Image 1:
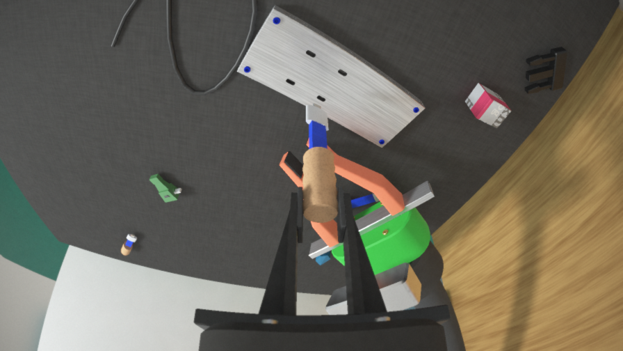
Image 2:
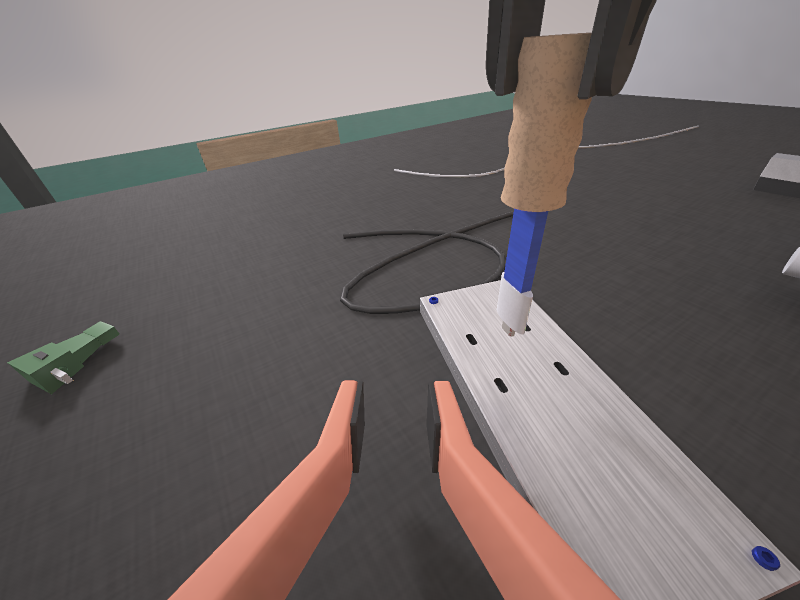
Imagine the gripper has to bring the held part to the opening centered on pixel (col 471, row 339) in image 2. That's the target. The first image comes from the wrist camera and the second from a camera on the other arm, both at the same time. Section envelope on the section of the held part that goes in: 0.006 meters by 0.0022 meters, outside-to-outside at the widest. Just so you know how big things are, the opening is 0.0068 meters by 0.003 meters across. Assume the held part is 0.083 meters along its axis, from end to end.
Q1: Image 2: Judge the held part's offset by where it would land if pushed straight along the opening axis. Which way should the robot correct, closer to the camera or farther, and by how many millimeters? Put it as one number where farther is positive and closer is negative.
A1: +13.2 mm
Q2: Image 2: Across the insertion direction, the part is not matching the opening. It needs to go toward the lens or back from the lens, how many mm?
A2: Back from the lens, 13.2 mm.
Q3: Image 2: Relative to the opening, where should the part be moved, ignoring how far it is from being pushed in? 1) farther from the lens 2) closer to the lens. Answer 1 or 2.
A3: 1
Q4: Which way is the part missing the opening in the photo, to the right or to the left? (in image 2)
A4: It's missing it to the right.
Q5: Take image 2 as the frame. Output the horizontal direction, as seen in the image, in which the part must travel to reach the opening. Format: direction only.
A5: left
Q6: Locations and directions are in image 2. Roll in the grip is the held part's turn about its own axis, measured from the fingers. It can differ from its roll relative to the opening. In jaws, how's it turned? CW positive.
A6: +28.7°
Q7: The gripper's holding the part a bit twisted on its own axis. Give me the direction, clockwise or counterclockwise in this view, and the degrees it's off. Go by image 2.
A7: Clockwise, 28.7°
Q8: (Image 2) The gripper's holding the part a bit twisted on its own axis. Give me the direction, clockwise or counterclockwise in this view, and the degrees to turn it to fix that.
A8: Counterclockwise, 28.7°
